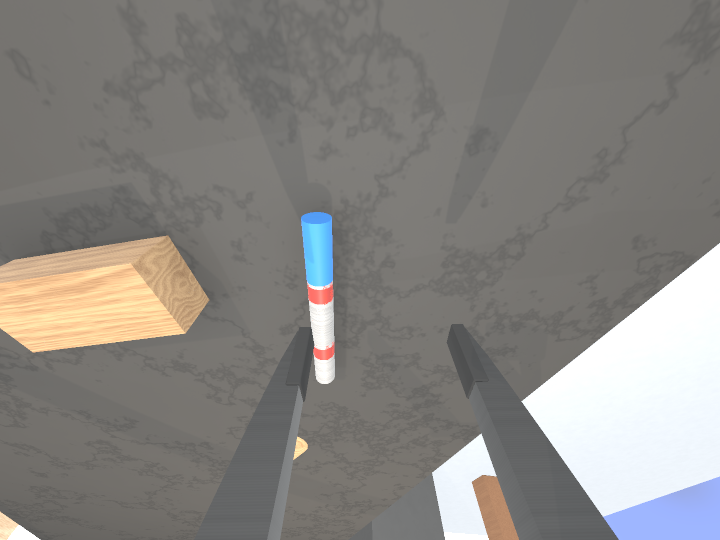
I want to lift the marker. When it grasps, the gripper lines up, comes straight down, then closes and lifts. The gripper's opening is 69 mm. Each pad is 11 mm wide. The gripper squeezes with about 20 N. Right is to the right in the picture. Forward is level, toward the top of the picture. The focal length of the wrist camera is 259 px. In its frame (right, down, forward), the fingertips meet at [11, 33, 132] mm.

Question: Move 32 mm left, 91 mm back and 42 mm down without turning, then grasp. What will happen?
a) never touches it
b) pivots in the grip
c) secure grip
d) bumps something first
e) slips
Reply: c

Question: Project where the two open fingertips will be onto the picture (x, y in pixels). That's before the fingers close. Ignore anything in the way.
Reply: [292, 371] and [374, 369]

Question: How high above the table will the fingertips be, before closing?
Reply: 5 mm

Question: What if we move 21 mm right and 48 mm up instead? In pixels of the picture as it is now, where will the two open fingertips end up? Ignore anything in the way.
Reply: [352, 437] and [545, 434]

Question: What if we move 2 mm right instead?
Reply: [317, 335] and [452, 333]

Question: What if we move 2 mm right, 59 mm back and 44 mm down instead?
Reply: [331, 343] and [419, 342]

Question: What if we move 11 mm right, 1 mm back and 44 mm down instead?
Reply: [339, 285] and [445, 283]

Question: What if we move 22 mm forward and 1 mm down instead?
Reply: [308, 301] and [456, 298]

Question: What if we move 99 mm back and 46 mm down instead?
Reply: [332, 373] and [411, 371]

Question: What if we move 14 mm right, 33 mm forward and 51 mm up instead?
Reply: [324, 397] and [576, 392]

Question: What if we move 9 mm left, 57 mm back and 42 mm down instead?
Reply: [316, 345] and [406, 343]
